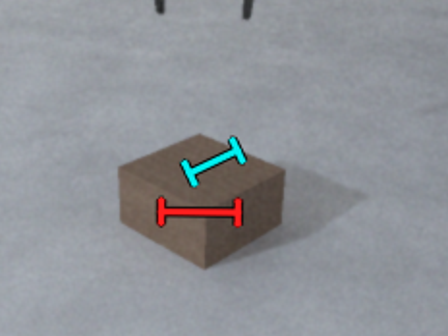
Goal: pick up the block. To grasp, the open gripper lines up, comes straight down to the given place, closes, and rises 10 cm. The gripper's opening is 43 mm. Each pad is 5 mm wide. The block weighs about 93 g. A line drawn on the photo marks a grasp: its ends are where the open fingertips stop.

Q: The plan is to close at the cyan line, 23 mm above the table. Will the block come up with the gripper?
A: No
